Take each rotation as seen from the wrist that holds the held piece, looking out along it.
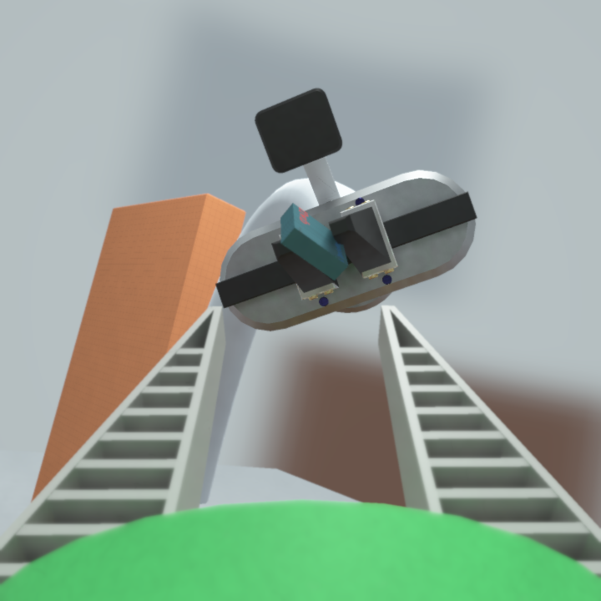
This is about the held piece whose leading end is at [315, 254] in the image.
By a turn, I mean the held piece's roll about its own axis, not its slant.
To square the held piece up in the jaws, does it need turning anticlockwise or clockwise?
anticlockwise

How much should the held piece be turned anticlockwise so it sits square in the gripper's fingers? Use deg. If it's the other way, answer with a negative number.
30
